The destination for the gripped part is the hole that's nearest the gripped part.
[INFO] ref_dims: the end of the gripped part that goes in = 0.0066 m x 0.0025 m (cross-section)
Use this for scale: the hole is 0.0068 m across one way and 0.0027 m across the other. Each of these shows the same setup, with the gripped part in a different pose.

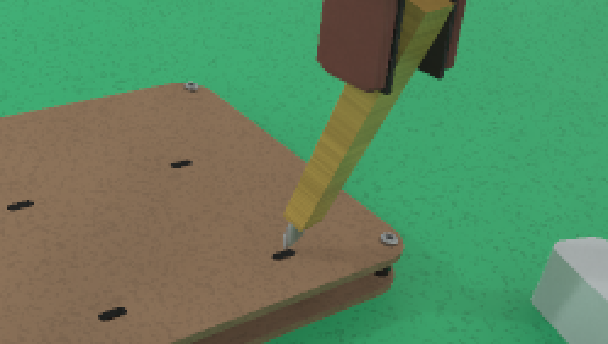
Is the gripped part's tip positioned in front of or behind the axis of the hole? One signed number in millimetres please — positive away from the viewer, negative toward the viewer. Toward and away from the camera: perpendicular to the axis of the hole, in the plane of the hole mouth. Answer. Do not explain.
+1.8

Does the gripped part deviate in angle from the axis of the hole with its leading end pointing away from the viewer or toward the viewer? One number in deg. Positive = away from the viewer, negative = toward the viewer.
+3

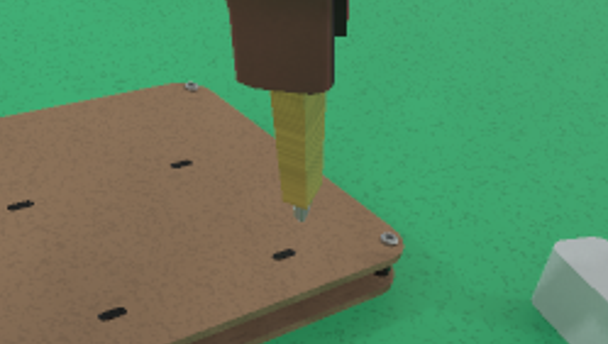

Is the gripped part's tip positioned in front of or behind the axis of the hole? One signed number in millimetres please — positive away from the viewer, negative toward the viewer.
+2.4

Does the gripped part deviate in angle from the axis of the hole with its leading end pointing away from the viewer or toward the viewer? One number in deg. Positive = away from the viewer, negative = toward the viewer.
+19

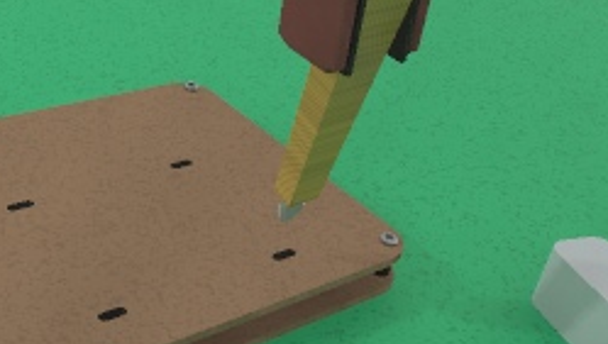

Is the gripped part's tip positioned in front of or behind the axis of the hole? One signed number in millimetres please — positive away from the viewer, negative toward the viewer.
0.0

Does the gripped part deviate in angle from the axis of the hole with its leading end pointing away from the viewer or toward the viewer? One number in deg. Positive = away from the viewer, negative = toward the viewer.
+13

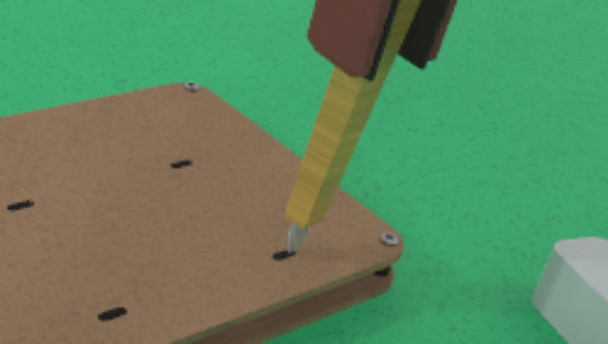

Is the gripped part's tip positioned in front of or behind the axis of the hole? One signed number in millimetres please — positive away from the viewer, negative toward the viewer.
+1.4

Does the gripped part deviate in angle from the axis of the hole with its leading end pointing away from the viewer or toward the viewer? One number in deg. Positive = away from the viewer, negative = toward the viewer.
-5

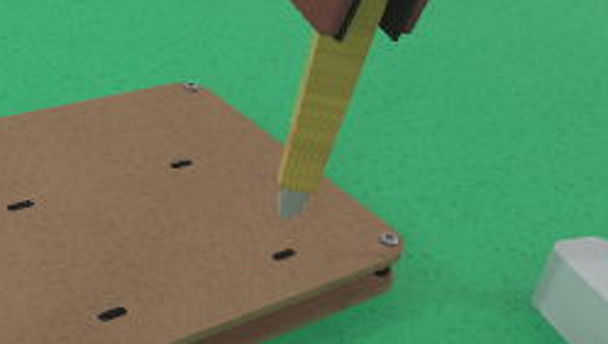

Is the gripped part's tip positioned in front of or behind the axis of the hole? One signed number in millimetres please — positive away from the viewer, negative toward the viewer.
+1.2

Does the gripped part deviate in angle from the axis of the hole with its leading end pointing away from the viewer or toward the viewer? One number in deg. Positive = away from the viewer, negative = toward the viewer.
0

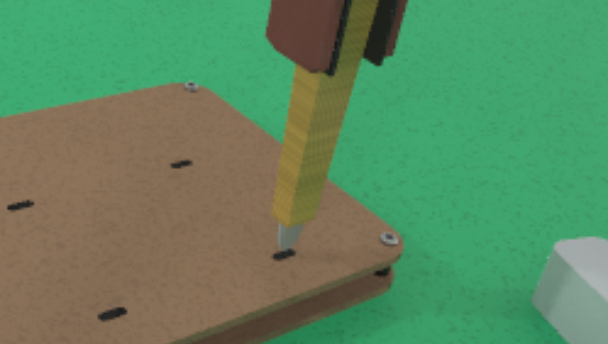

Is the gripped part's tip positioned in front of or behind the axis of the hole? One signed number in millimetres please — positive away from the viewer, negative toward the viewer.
0.0

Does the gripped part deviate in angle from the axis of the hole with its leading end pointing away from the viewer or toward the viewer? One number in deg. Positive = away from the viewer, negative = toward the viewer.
0
